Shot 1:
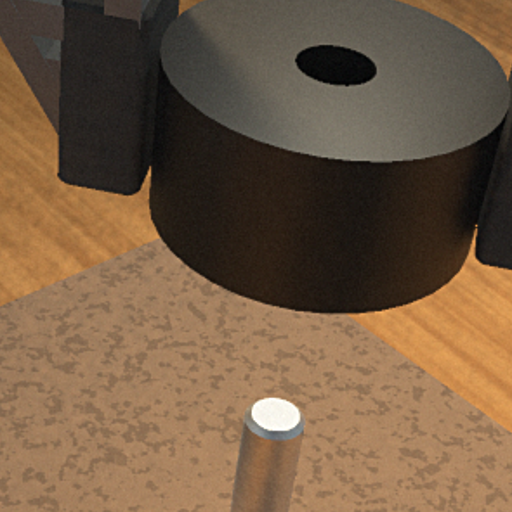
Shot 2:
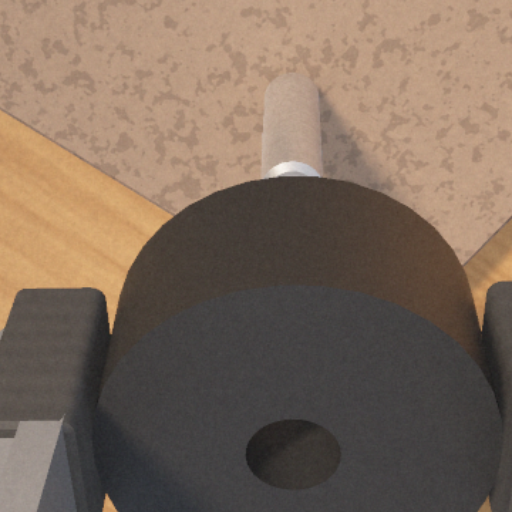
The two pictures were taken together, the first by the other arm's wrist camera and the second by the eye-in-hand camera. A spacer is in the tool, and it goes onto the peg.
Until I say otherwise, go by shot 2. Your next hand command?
It's lined up and straight, so push it straight on.
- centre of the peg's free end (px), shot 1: (275, 414)
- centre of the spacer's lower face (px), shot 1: (310, 214)
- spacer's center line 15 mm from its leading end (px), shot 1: (332, 88)
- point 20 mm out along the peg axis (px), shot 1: (298, 281)
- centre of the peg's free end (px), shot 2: (291, 193)
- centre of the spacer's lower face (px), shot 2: (292, 333)
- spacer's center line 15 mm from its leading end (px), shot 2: (293, 435)
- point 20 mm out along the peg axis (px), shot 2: (292, 286)
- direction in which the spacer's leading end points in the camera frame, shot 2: [0.09, -0.62, 0.78]
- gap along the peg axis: 28.7 mm
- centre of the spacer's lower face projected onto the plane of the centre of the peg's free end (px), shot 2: (291, 191)
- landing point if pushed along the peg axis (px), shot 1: (276, 412)
